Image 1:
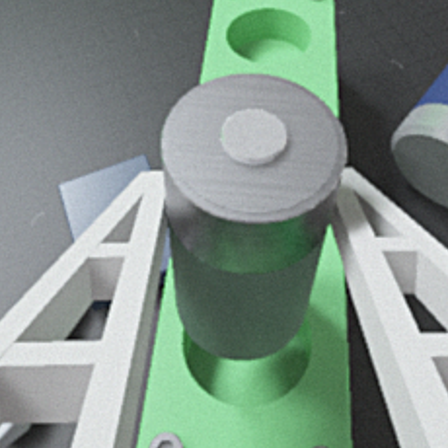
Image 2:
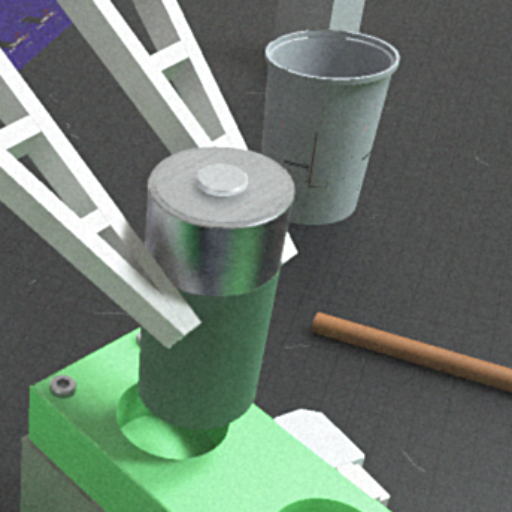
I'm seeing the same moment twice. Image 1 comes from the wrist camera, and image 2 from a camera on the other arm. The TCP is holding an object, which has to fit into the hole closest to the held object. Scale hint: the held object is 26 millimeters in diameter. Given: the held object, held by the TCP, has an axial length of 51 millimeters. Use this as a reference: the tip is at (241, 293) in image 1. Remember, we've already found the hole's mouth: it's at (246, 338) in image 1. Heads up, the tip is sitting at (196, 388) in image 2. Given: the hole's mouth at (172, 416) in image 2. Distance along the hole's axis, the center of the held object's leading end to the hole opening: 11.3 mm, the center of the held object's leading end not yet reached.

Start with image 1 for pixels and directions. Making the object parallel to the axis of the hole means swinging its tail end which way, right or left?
Left
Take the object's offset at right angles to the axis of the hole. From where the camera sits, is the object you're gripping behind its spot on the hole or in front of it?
Behind
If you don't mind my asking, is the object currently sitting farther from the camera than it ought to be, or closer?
farther
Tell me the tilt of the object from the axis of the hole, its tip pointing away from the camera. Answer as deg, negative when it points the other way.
+3
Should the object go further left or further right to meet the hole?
right
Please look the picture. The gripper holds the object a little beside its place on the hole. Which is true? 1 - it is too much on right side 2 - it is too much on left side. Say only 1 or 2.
2
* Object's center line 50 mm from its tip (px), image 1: (253, 138)
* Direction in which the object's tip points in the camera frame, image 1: [-0.02, 0.68, 0.73]
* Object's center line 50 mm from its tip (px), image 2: (221, 183)
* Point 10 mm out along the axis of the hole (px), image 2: (179, 384)
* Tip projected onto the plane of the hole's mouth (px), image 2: (188, 423)
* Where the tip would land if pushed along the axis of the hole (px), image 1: (242, 319)
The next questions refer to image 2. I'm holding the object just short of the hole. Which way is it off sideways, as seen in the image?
Right.
